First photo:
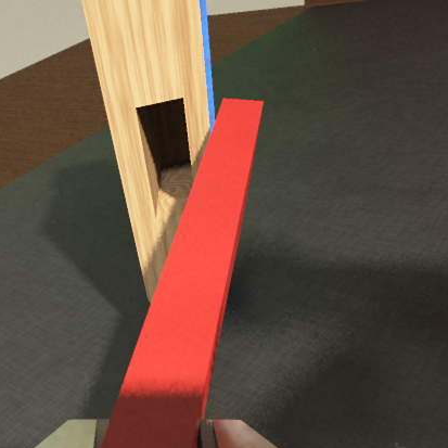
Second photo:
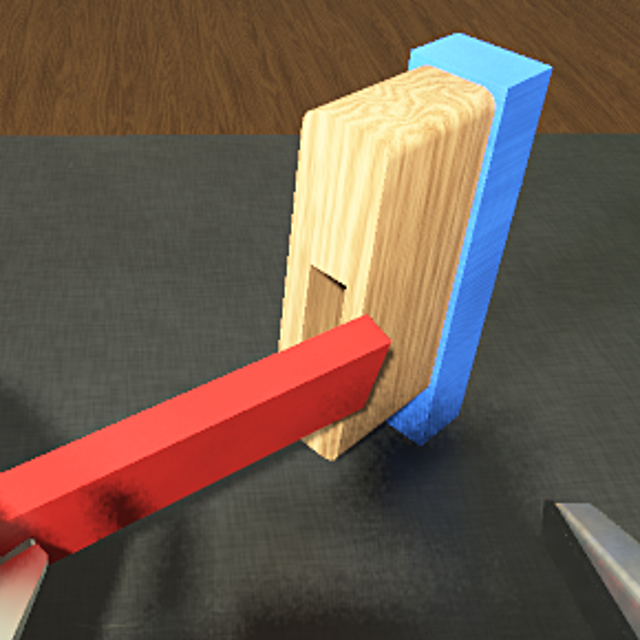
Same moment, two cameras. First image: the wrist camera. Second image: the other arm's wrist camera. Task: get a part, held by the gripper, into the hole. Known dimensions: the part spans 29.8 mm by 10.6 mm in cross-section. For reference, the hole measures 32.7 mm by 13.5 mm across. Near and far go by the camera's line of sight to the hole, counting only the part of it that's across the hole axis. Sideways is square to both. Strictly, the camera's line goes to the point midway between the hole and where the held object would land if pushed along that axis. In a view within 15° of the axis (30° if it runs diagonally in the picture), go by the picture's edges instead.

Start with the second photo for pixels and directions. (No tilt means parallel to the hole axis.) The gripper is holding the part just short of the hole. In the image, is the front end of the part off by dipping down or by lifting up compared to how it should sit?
down
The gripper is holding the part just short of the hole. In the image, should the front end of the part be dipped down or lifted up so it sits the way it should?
up
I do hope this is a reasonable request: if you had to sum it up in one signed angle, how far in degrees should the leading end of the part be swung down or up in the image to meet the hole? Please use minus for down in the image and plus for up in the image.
+8°
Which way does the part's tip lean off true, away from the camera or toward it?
Toward
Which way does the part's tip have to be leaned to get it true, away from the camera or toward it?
Away
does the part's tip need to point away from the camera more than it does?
yes
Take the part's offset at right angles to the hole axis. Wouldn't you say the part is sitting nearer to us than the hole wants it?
Yes
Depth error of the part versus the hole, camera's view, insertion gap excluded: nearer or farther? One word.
nearer
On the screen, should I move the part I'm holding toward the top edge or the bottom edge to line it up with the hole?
top
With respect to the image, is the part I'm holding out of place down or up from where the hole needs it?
down
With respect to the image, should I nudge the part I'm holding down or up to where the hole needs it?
up
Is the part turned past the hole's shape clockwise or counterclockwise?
clockwise
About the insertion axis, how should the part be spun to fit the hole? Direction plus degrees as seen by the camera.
CCW 12°
